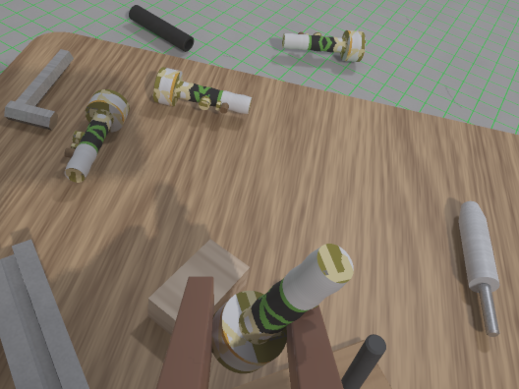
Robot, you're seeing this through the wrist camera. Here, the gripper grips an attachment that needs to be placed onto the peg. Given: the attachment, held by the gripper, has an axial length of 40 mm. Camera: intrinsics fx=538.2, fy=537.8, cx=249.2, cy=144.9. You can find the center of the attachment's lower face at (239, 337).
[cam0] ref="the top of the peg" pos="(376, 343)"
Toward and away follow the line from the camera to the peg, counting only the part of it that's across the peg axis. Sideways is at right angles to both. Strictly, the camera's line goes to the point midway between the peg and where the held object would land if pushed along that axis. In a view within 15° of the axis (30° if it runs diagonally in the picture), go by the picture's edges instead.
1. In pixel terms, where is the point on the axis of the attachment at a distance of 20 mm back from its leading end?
(281, 305)
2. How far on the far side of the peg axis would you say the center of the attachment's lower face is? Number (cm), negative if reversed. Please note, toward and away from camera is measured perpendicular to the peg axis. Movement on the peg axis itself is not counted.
-1.7
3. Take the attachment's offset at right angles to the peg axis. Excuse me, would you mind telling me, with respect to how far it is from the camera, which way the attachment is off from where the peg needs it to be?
Too near the camera
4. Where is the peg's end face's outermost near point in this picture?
(374, 350)
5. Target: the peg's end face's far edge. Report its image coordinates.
(379, 336)
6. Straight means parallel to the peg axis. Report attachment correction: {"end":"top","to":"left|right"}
{"end":"top","to":"left"}
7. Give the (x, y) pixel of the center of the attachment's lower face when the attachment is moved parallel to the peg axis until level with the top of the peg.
(238, 343)
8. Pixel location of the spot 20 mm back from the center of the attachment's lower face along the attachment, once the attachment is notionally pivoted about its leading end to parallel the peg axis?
(251, 290)
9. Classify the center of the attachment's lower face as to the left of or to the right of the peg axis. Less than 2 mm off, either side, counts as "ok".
left
